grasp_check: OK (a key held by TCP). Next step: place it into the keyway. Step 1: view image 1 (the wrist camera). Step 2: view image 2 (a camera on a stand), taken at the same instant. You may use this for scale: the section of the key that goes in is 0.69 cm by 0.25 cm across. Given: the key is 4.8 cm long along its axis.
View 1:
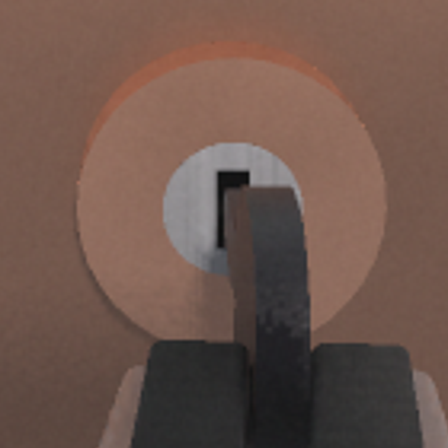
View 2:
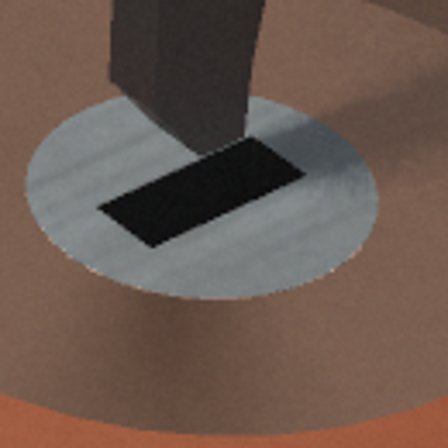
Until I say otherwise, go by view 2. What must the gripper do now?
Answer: It's lined up and straight, so guide it straight in.

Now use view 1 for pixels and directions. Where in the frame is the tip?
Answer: [237, 217]

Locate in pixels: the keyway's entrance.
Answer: [232, 209]

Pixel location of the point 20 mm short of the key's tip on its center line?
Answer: [252, 284]

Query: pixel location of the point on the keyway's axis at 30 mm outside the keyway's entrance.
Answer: [253, 317]

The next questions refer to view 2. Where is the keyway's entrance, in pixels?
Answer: [202, 192]

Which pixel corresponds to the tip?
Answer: [200, 131]

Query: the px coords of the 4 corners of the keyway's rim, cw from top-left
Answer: [95, 208], [252, 136], [307, 176], [151, 249]

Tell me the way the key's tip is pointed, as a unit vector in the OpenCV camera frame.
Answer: [-0.06, 0.72, 0.69]

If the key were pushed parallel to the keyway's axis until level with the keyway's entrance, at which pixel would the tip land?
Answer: [196, 189]

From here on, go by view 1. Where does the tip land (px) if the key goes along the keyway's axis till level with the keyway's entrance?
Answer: [235, 209]
